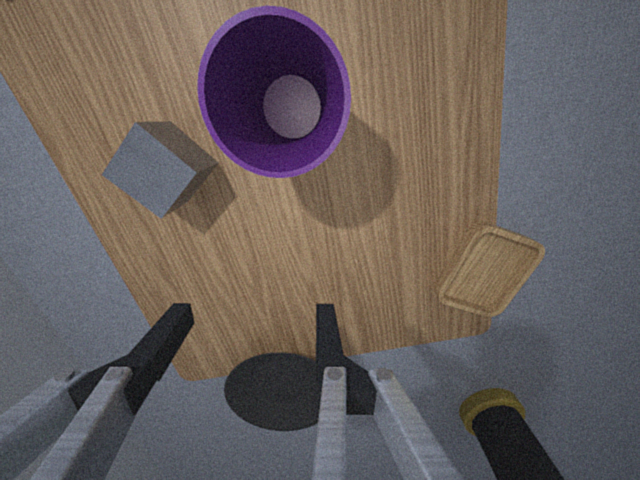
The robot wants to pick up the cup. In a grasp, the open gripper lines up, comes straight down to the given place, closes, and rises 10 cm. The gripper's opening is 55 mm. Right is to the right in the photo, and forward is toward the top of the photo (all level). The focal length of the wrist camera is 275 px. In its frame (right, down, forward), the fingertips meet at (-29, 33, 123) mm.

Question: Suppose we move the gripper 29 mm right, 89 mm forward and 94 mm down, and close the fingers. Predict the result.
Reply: It's held firmly, and lifts cleanly.

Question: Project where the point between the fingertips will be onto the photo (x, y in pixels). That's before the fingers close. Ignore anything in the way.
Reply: (318, 102)

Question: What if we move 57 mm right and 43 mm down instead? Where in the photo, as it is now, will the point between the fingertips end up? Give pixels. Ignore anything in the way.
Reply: (366, 265)

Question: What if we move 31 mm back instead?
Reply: (260, 364)

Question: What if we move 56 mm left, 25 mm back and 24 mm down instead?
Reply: (168, 321)

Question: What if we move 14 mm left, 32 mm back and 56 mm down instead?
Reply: (256, 297)
